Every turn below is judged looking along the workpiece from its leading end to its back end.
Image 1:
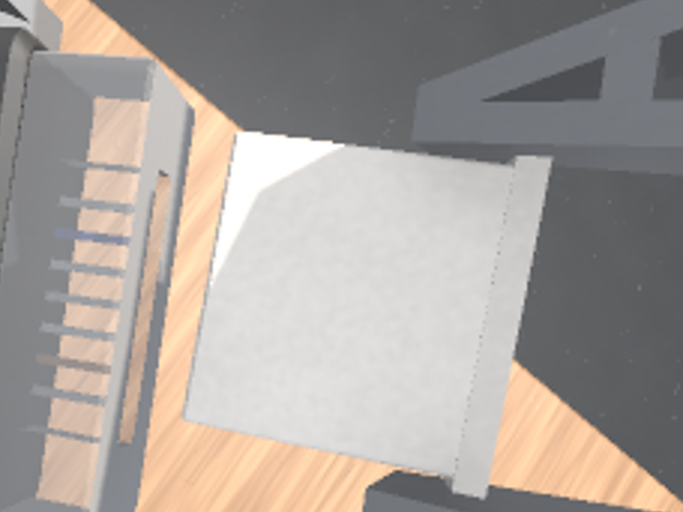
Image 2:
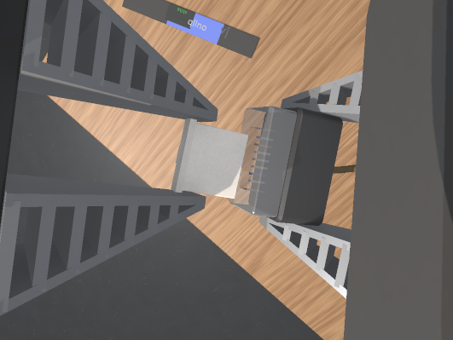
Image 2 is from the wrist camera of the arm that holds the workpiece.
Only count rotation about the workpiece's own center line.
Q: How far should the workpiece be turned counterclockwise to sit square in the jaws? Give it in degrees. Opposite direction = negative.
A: -3
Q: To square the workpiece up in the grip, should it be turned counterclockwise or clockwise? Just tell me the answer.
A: clockwise
